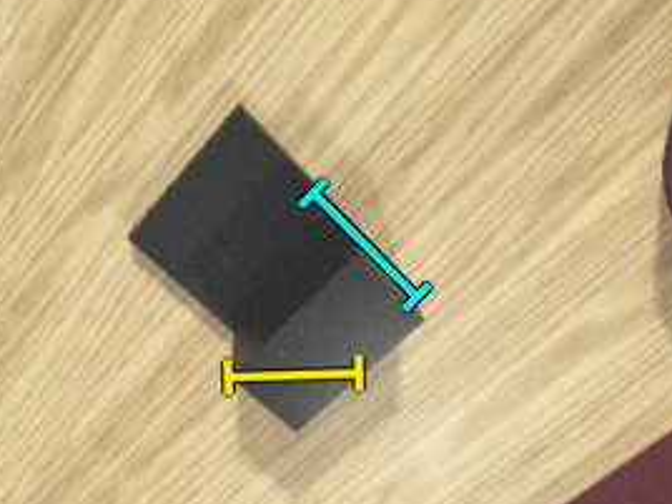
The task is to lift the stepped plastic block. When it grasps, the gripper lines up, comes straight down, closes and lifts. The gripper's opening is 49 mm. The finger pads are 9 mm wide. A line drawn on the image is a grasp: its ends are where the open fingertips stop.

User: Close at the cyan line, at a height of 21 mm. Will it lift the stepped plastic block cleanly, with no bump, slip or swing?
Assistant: Yes
